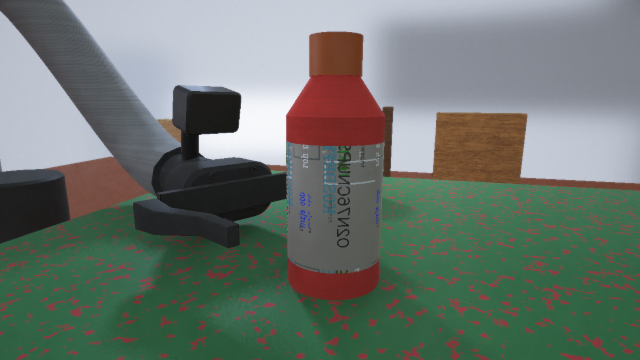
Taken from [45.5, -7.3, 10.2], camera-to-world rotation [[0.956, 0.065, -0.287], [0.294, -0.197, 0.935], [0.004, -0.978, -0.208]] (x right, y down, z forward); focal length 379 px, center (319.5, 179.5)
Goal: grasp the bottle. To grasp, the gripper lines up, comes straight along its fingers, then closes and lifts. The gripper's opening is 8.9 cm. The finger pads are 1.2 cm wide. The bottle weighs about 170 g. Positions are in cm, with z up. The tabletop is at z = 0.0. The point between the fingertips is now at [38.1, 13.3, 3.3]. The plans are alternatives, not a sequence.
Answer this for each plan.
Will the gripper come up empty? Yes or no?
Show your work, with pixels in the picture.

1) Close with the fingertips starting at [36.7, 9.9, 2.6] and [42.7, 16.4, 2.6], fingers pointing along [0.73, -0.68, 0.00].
Open fingertips: [255, 245] and [385, 220]
Their height above the table: 2.6 cm
Way in: clear.
The fingers overlap it by 1.9 cm from their tips.
Width at the pads: 5.0 cm
Once gripped, the pads press on it about 15° from head-on.
Weight: about 170 g
Center of mass: [334, 183]
The pads can hold that.
Answer: No

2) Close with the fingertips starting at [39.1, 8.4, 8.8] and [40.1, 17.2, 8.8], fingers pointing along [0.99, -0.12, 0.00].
Open fingertips: [284, 132] and [351, 122]
Their height above the table: 8.8 cm
Way in: clear.
The fingers overlap it by 2.0 cm from their tips.
Width at the pads: 5.0 cm
Once gripped, the pads press on it about 15° from head-on.
Weight: about 170 g
Center of mass: [334, 183]
The pads can hold that.
Answer: No

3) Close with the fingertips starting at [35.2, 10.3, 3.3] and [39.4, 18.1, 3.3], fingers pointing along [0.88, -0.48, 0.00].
Open fingertips: [233, 227] and [342, 198]
Their height above the table: 3.3 cm
Way in: clear.
Between the pads: nothing. They close 0.7 cm short of it.
Answer: Yes

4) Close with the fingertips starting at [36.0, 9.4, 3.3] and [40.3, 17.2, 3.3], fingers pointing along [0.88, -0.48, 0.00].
Open fingertips: [239, 234] and [351, 203]
Their height above the table: 3.3 cm
Way in: clear.
The fingers overlap it by 0.5 cm from their tips.
They only catch its edge, so the first finger pushes it aside.
Answer: Yes
